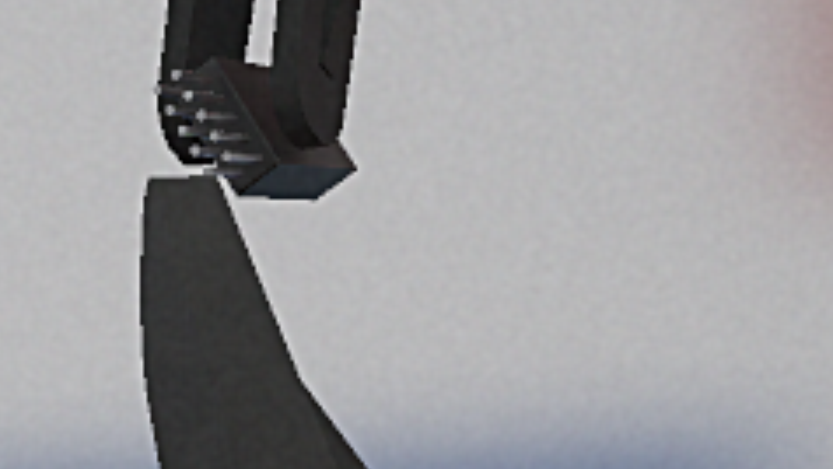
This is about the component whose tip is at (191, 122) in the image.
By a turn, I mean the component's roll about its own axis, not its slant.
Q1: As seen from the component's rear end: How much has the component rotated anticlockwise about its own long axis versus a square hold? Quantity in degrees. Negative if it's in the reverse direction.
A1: -27

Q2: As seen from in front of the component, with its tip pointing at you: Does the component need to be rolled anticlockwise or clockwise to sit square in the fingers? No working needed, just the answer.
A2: clockwise

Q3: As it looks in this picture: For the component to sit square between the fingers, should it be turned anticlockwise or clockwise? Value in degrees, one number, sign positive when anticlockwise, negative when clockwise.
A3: -27

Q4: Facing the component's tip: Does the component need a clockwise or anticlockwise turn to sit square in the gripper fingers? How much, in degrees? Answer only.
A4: clockwise, 27°
